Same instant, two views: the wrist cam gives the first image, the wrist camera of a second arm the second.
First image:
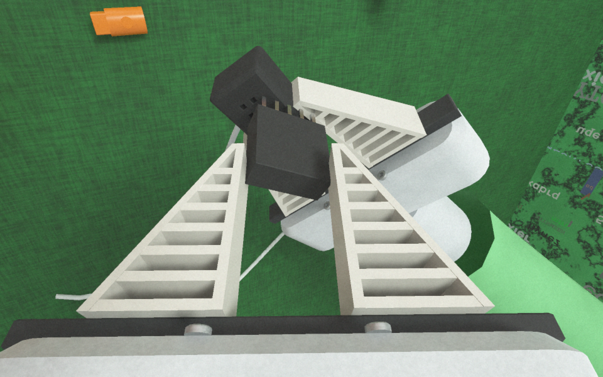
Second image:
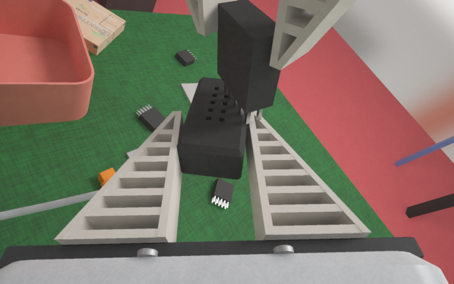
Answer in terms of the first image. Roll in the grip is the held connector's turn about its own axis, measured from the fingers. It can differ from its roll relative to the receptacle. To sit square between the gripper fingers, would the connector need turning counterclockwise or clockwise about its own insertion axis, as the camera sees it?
Counterclockwise
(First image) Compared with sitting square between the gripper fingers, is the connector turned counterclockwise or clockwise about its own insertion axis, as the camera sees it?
Clockwise
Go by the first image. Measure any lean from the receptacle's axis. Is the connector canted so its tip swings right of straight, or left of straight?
Left
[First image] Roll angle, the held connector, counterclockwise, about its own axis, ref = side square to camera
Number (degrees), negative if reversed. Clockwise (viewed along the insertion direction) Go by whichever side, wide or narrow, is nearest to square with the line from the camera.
-25
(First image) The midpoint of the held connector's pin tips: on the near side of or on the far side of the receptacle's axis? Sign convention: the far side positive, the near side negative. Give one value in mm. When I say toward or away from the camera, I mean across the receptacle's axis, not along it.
-5.7
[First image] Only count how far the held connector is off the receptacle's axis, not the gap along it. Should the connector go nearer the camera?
No
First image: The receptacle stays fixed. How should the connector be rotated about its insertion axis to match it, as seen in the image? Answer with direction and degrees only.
clockwise 30 degrees
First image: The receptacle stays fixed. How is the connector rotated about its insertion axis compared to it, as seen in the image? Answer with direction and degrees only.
counterclockwise 30 degrees
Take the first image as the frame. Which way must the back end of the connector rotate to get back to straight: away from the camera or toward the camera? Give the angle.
Toward the camera, 2°
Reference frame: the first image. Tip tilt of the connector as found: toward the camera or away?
As found, the tip is tilted 2° toward the camera.
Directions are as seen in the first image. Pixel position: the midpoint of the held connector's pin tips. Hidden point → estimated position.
(285, 111)
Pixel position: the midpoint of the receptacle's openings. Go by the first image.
(265, 121)
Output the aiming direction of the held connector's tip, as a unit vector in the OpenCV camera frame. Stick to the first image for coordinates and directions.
[-0.05, -0.79, 0.61]
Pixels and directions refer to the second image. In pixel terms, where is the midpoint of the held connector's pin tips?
(241, 104)
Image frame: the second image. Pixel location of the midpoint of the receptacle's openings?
(218, 102)
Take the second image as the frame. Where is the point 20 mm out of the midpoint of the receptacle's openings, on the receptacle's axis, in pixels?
(219, 59)
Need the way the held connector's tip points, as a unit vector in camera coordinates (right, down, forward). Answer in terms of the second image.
[-0.02, 0.65, 0.76]
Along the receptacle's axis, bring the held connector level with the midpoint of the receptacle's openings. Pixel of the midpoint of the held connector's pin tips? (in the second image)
(241, 105)
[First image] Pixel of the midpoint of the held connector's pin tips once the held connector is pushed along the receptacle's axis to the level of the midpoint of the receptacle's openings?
(285, 110)
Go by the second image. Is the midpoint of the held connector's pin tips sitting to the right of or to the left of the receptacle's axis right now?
Right
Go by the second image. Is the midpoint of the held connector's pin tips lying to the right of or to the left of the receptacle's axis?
Right
